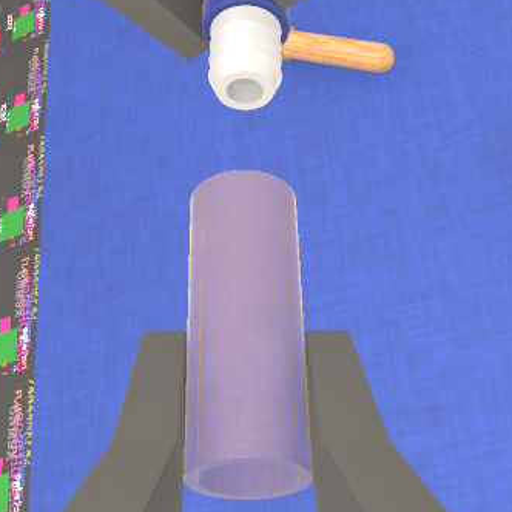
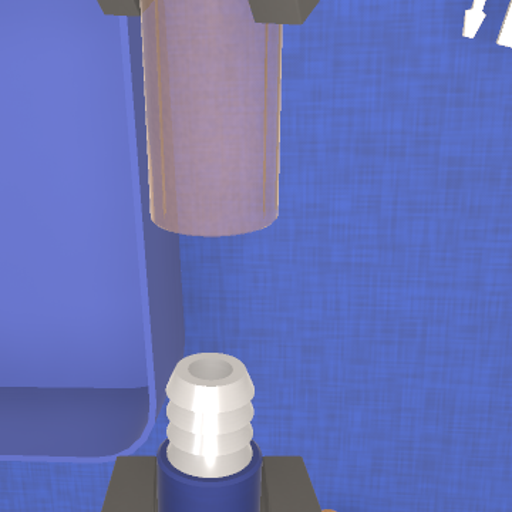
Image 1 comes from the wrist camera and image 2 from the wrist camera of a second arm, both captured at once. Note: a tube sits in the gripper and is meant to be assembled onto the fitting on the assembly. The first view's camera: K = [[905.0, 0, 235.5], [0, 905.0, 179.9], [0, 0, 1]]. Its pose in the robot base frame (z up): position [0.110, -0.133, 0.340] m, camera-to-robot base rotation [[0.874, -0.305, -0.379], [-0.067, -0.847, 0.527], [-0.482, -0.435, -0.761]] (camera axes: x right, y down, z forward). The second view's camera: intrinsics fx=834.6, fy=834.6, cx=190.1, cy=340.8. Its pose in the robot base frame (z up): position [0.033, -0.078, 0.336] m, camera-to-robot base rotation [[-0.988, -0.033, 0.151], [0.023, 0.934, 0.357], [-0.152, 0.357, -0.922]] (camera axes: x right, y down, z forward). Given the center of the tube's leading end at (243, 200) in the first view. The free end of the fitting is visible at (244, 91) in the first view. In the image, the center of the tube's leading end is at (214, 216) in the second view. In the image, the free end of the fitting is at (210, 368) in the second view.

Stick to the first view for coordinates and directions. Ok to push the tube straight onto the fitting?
Yes. It's lined up and straight, so guide it straight on.
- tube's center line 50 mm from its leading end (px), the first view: (248, 479)
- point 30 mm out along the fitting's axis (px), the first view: (243, 219)
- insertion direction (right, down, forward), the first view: [0.02, -0.81, 0.59]
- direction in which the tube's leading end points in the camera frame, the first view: [-0.01, -0.81, 0.59]
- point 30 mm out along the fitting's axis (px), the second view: (212, 188)
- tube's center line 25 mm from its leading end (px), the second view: (211, 38)
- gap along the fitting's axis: 25.8 mm
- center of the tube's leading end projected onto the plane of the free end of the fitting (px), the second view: (212, 367)
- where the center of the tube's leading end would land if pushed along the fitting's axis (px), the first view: (244, 92)
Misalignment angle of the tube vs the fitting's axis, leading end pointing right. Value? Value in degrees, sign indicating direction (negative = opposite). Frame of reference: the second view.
1
